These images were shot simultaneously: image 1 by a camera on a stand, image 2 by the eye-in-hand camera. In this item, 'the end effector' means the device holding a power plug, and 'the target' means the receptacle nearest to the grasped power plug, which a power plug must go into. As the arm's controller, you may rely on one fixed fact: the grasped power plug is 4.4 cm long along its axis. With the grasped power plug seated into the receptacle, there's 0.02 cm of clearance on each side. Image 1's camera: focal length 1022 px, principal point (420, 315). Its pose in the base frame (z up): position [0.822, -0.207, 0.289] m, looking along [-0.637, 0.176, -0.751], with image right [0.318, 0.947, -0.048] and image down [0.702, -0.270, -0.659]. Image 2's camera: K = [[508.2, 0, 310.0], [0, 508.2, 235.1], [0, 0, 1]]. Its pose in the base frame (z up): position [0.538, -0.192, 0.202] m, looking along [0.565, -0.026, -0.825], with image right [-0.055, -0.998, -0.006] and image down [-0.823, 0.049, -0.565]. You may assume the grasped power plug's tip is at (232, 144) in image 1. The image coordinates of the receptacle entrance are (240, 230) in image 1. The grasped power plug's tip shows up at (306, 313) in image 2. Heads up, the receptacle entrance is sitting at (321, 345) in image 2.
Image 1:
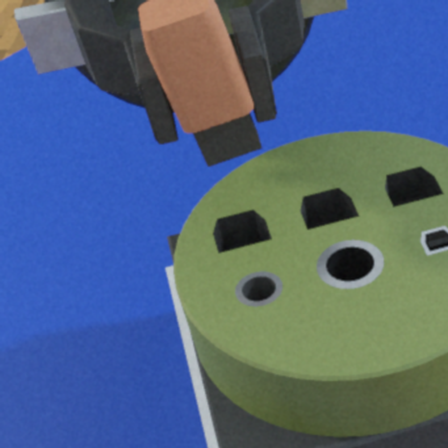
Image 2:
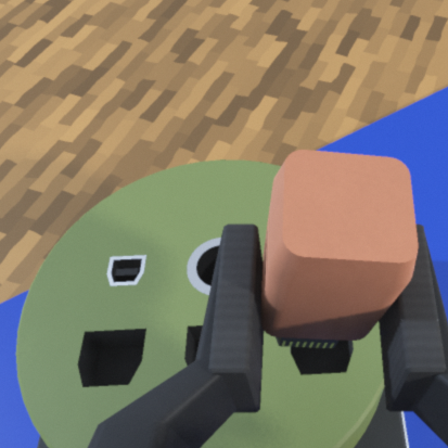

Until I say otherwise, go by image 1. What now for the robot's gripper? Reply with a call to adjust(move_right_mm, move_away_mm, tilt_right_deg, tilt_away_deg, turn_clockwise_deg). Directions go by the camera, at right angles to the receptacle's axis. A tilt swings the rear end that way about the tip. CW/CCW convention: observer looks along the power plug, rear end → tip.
adjust(-3.6, -4.4, 8, -6, -3)
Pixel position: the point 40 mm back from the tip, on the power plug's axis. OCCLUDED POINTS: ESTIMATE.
(178, 19)
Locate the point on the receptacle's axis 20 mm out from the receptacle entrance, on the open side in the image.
(227, 179)
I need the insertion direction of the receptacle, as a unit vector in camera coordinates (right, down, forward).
[0.05, 0.66, 0.75]
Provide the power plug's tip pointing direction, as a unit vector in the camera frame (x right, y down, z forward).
[0.22, 0.69, 0.69]
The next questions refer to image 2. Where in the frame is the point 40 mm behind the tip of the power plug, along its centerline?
(344, 217)
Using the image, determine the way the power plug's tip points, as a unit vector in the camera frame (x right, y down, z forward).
[-0.14, 0.47, 0.87]
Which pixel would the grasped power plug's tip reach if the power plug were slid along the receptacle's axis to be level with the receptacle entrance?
(307, 362)
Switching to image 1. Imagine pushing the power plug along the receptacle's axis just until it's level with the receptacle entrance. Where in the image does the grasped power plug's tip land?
(249, 217)
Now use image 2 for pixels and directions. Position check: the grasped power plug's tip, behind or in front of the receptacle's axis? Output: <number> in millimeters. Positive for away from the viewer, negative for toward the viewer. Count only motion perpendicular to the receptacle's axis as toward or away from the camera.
-4
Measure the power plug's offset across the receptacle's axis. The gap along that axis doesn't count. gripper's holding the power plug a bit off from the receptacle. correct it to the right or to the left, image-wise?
to the right
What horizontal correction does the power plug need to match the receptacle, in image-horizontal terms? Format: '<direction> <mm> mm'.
right 4 mm
